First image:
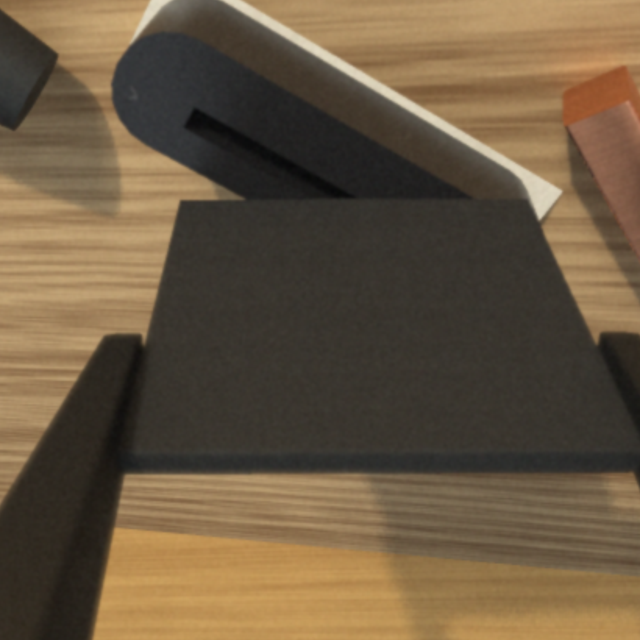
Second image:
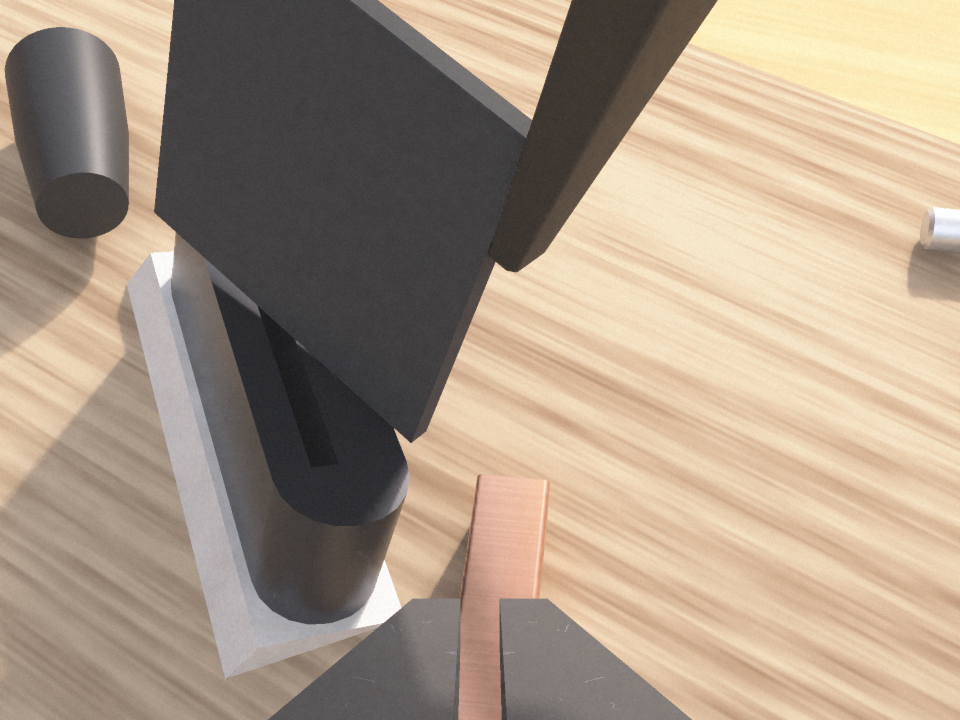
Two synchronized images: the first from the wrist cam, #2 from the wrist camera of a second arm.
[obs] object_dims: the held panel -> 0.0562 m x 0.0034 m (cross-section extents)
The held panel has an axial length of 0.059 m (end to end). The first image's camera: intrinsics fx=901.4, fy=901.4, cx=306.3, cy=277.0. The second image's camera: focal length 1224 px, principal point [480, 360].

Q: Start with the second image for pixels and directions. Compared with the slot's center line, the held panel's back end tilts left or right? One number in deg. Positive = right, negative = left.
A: +1
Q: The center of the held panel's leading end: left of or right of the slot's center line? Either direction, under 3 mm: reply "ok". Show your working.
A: Leading end at [285, 319], slot at [275, 320]
Gap along the axis ≈ 1.9 mm
Pushed straight in, it lands at [283, 327]
Its miss has a component of 9.6 px right
Scale that way ≈ 6.59 px/mm
Offset = 9.6 / 6.59 = 1.5 mm
=> ok
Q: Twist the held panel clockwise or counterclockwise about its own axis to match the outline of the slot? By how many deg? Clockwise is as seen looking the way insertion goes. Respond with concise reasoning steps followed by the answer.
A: Across its leading end, its midline runs from [162, 208] to [418, 438]
Matched to the slot, that would run from [244, 188] to [333, 472]
So it's rolled about 30° counterclockwise
=> 30 degrees clockwise
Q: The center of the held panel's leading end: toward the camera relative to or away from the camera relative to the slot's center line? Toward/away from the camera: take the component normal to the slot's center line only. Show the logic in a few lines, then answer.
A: The second image: leading end at [285, 319], slot at [275, 320]
The first image: leading end at [353, 208], slot at [342, 202]
Let g be the gap along the axis, d the offset away from the second image's camera, and s the offset to the right in the second image
s ≈ 1.5 mm
In the second image it looks 0.5 mm out along the axis: 0.7 g + 0.71 d = 0.5
In the first image it looks 0.8 mm out along the axis: 0.42 g - 0.7 d - 0.58 s = 0.8
Solving: g = 1.9 mm, d = -1.2 mm
=> Toward
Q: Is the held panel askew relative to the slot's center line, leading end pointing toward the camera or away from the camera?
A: Away
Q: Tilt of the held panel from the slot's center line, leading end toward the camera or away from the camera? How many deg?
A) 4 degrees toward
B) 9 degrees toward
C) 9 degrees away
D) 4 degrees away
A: D
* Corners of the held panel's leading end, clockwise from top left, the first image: [180, 199], [527, 198], [524, 217], [181, 217]
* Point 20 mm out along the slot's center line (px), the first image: [339, 260]
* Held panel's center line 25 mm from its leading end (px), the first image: [362, 291]
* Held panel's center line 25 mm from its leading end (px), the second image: [312, 203]
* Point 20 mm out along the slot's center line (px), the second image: [293, 223]
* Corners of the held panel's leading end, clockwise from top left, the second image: [153, 213], [170, 204], [426, 432], [410, 444]
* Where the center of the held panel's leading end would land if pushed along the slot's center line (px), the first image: [353, 203]
